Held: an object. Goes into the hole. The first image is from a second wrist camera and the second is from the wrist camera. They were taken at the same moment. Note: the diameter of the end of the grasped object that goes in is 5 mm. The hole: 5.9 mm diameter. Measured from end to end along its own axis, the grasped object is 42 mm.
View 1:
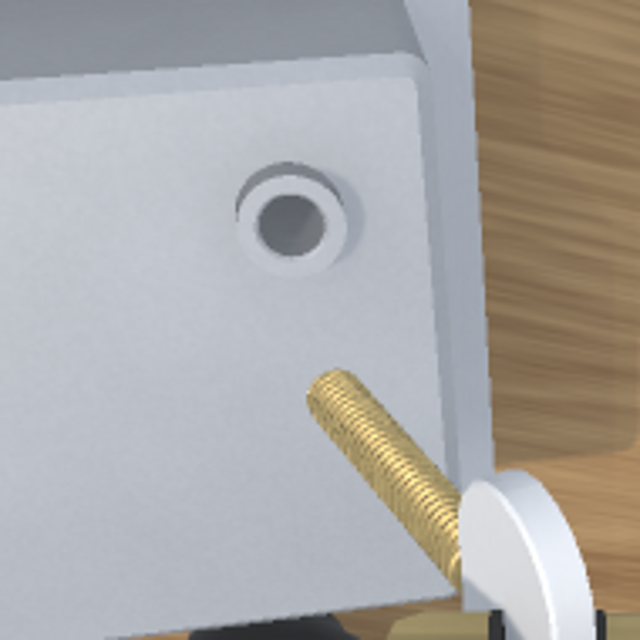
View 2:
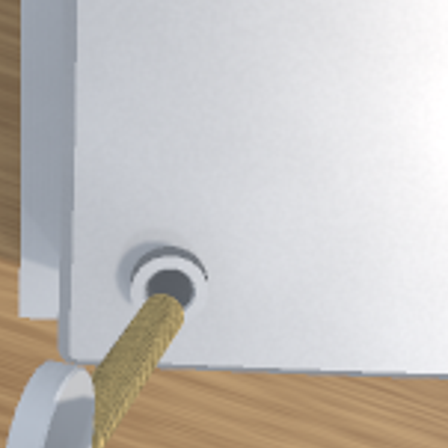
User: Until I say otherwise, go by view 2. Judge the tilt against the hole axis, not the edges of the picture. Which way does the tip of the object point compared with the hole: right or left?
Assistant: Right
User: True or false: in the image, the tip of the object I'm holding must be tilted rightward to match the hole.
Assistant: False
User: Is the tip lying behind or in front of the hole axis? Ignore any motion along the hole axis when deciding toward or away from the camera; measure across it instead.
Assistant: In front
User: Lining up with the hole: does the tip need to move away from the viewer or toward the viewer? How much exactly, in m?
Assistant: 0.0066 m away
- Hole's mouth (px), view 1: [291, 227]
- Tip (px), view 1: [333, 395]
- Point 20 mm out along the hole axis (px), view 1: [305, 328]
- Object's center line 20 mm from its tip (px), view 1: [432, 511]
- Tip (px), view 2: [163, 313]
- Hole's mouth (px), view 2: [169, 292]
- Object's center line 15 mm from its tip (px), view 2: [121, 375]
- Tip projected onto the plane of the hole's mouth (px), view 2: [160, 243]
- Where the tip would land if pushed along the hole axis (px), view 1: [317, 292]
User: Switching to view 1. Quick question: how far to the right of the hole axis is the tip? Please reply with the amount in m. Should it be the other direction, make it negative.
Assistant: 0.0014
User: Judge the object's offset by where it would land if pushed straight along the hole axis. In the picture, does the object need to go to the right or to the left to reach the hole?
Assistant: It needs to go to the left.
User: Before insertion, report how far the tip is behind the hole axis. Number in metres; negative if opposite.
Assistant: 0.0065
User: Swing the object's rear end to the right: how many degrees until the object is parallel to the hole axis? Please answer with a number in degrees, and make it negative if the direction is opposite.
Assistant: -17.3
